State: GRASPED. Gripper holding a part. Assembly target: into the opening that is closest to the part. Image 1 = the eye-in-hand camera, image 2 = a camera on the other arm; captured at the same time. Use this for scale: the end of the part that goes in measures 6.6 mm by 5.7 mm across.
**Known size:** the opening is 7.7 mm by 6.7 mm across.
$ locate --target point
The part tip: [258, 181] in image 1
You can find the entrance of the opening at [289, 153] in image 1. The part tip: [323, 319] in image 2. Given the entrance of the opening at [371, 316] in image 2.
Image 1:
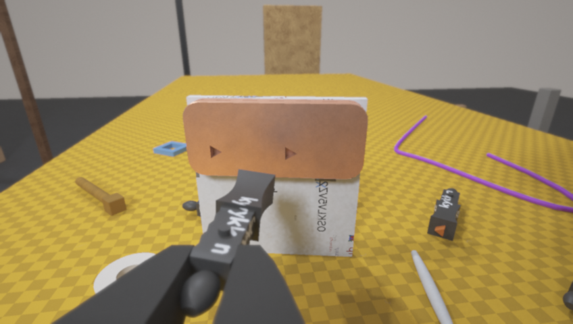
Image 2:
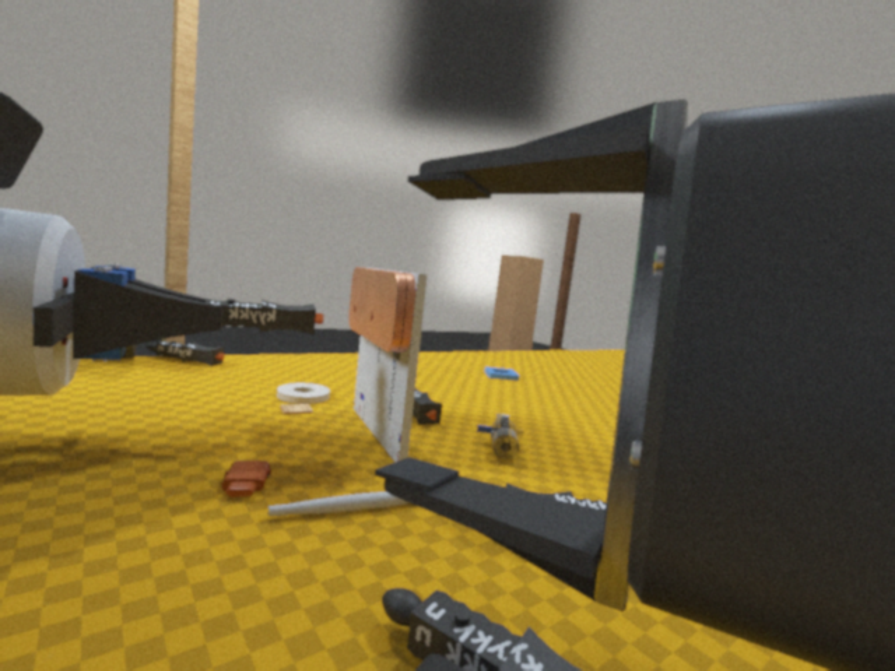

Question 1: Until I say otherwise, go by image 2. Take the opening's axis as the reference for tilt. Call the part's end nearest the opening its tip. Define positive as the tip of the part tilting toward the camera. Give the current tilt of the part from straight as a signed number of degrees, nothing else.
4
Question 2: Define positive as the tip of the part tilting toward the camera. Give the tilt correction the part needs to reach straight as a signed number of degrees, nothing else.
-4
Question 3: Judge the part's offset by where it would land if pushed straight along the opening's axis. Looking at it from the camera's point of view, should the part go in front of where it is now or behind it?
front
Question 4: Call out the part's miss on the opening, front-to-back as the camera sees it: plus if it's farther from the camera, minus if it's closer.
+14 mm
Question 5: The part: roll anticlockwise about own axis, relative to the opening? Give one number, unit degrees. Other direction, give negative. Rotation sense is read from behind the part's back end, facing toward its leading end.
-6
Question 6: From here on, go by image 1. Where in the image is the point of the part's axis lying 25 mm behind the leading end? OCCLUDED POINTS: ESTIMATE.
[244, 208]
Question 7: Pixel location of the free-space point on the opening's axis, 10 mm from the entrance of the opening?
[287, 160]
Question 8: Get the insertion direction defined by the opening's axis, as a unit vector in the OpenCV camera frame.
[0.07, -0.37, 0.93]
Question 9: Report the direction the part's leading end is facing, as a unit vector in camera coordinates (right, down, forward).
[0.14, -0.37, 0.92]
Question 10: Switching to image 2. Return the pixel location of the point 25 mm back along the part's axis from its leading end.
[278, 316]
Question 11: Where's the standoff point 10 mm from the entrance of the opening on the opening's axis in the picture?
[355, 315]
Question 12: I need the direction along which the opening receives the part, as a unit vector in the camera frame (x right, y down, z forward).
[0.90, 0.05, 0.44]
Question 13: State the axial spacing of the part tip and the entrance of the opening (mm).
26 mm
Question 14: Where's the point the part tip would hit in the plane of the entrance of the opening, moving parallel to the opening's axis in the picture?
[365, 322]
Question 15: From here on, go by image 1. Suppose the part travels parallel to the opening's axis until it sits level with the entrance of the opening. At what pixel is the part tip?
[265, 161]
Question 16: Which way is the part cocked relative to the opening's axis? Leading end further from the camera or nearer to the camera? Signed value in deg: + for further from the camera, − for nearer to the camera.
-1
